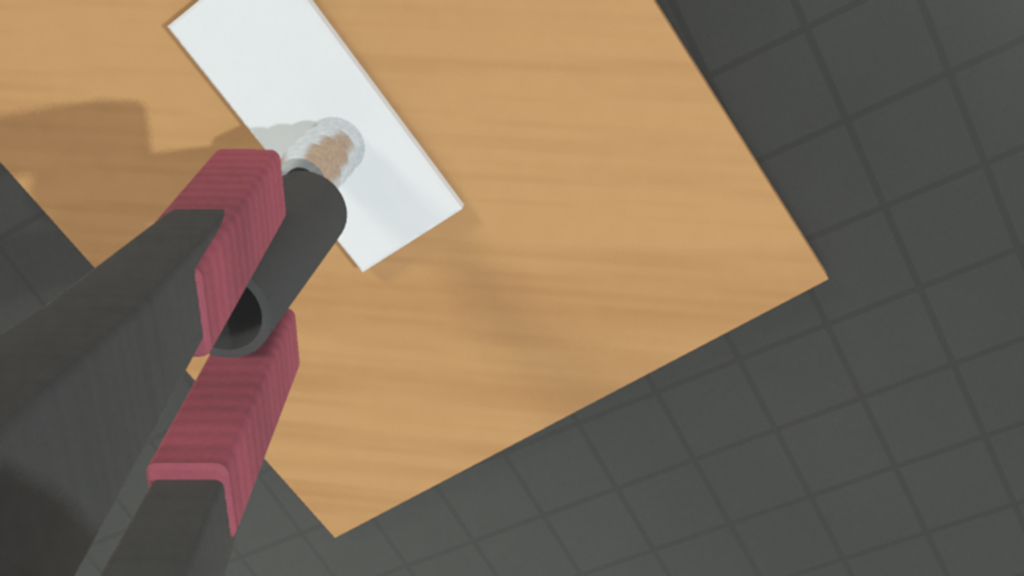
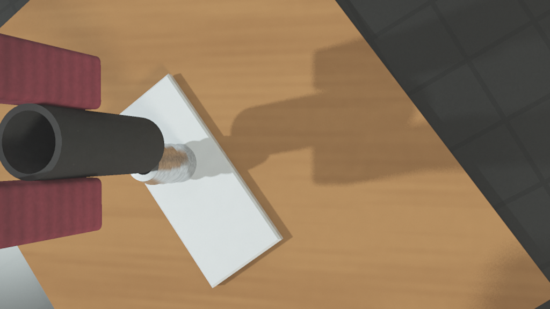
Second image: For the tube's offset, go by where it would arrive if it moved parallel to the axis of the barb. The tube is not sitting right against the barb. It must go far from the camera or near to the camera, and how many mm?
Near to the camera, by 0.9 mm.
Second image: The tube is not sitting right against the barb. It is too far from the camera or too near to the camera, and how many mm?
Too far from the camera, by 0.9 mm.
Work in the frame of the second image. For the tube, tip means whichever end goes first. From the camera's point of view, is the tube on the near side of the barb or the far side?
The far side.
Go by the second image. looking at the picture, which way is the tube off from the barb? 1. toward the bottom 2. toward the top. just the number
2
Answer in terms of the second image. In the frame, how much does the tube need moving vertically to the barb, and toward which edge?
4.4 mm, toward the bottom edge
